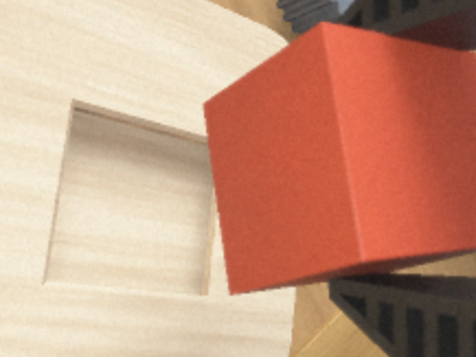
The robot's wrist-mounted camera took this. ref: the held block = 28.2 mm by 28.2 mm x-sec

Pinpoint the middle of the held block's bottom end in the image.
[296, 195]
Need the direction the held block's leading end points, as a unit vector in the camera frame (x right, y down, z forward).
[-0.67, 0.23, 0.70]
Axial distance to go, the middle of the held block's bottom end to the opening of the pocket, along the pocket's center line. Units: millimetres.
38.7 mm
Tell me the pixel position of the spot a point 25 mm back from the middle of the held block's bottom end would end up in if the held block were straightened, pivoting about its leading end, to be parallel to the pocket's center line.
[415, 176]
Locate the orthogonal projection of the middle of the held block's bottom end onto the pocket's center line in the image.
[271, 183]
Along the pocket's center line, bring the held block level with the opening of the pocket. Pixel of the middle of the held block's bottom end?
[170, 215]
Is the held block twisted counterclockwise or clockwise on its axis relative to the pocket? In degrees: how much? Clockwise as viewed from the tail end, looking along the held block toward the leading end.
Counterclockwise, 11°
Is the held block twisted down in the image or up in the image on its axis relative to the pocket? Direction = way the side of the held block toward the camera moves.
Down
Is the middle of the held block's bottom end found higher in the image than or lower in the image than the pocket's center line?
Lower
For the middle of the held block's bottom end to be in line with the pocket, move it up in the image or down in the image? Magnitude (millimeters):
Up, 2.5 mm
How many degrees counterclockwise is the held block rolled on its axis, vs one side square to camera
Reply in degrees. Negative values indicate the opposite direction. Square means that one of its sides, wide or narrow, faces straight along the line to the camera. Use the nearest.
-17
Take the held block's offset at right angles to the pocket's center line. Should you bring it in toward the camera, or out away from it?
In toward the camera
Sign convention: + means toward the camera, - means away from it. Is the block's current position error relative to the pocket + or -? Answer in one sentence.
The error is -.
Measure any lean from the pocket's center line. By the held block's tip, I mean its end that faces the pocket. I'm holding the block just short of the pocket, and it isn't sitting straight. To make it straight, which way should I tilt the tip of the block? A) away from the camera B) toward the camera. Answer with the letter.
B
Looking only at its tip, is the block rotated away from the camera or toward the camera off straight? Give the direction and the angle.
Away from the camera, 2°
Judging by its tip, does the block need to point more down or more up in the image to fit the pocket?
up
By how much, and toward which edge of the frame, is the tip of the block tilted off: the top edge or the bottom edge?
8° toward the bottom edge
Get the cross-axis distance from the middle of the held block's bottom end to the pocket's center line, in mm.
5.0 mm
